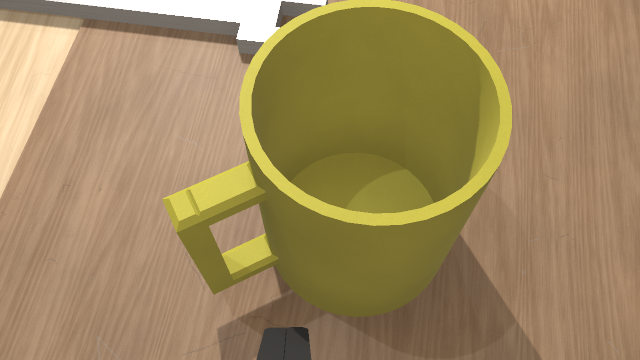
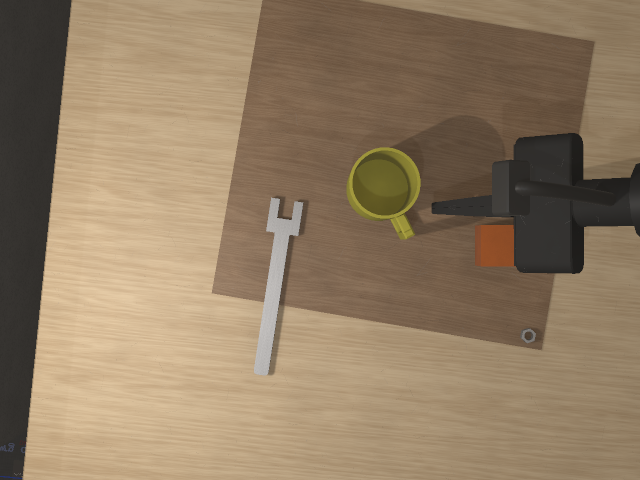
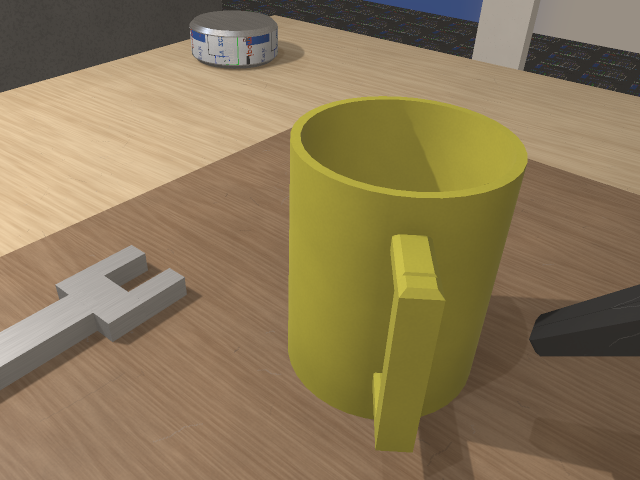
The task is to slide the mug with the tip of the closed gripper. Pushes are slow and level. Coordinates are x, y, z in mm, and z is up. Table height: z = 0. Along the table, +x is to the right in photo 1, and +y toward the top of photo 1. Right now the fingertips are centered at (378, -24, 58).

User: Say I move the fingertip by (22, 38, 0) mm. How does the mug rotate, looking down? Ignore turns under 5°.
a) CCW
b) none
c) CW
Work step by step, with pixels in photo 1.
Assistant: The push goes from (286, 333) to (353, 220).
In photo 1, it goes mostly up.
The center of mass is at (348, 191). Projected to the push's height, it's at (350, 172).
The push's line passes right of the center of mass.
Pushing up, right of the center of mass, turns it counterclockwise.
Answer: a

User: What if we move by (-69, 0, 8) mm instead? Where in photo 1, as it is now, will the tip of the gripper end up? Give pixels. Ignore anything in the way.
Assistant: (50, 327)

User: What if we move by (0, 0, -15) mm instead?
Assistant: (289, 343)

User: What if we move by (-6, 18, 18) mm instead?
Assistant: (265, 258)

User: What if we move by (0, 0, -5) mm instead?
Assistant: (287, 336)
